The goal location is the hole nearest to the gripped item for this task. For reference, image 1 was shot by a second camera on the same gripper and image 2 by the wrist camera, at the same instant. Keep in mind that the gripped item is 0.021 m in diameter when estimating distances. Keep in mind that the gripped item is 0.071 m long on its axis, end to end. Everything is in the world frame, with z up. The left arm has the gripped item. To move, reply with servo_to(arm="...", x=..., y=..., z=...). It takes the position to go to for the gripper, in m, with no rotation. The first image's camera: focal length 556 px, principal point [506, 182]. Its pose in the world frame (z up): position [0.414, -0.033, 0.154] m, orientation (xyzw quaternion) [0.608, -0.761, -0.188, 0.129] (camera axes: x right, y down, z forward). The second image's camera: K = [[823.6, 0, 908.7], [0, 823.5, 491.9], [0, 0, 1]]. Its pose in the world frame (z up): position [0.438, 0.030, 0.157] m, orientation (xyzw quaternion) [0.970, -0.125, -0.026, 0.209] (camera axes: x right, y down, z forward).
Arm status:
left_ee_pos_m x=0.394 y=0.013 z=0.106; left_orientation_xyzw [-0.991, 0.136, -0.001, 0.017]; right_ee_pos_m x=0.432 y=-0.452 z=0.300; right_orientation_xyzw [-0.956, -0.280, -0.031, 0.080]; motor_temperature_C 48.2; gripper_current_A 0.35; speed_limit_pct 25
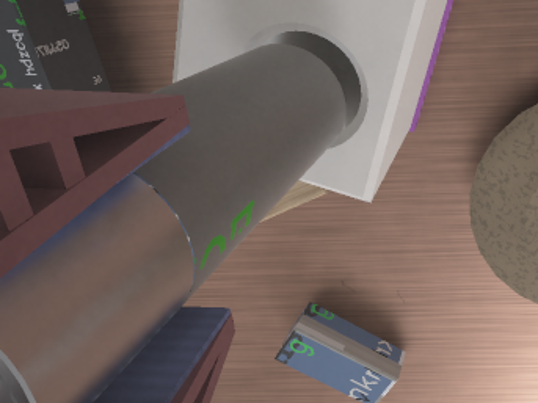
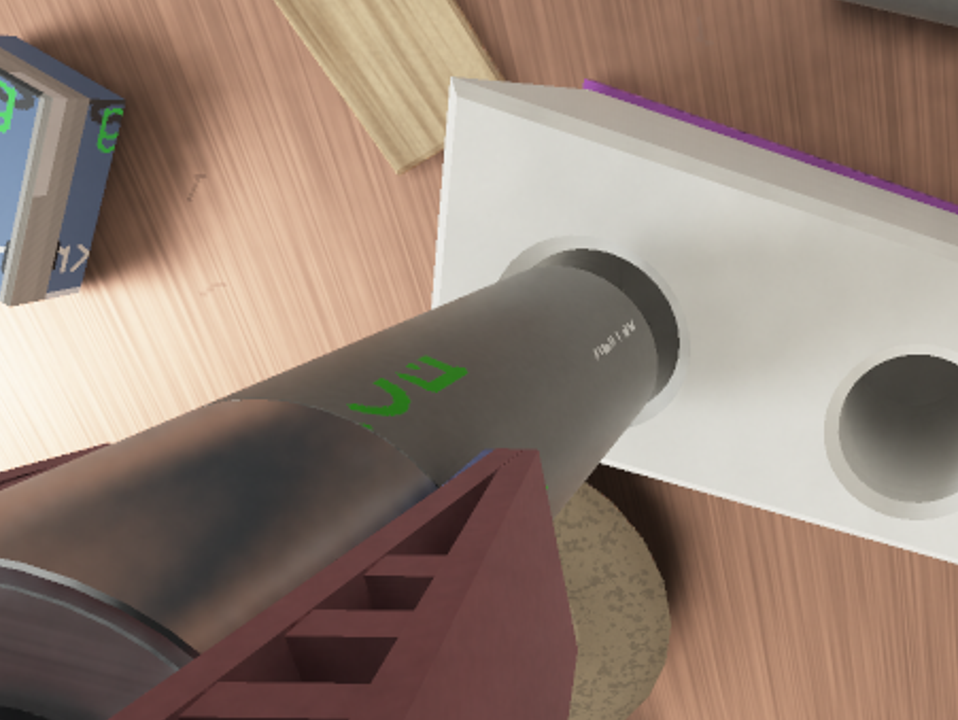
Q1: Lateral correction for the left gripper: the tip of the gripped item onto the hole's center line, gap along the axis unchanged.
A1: servo_to(arm="left", x=0.394, y=0.013, z=0.106)
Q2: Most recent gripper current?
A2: 0.35 A
